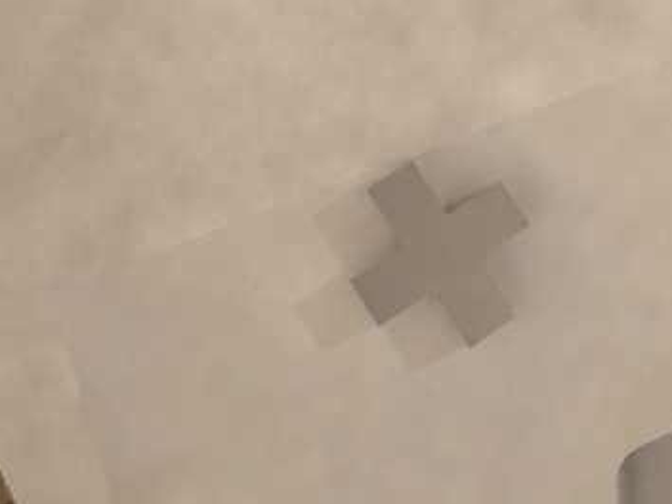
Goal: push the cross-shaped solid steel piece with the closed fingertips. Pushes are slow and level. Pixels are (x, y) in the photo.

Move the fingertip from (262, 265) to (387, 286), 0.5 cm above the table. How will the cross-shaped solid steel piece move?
It slides, and turns counterclockwise by about 10° (seen from above).
